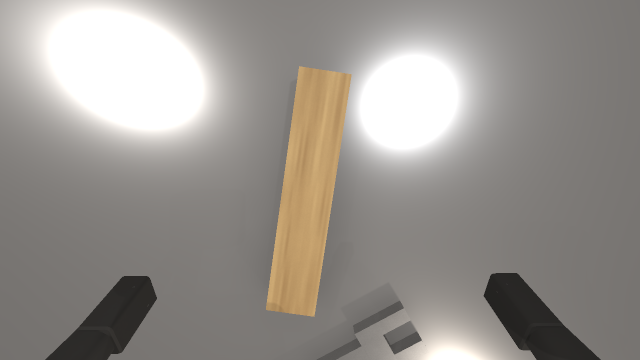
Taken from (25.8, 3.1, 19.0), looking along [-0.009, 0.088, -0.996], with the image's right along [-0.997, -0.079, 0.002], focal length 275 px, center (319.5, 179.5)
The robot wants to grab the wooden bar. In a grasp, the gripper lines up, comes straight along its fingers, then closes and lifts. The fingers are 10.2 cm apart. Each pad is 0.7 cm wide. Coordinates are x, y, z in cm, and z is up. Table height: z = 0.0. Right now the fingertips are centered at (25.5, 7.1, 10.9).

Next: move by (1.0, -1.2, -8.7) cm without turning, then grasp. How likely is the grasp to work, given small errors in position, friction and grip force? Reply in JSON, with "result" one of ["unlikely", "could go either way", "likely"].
{"result": "could go either way"}

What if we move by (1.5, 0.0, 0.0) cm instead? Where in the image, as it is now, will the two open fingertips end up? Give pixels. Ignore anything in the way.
(104, 283) and (436, 281)

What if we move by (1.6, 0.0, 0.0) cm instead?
(100, 283) and (432, 280)

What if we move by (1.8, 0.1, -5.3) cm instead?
(182, 237) and (386, 235)
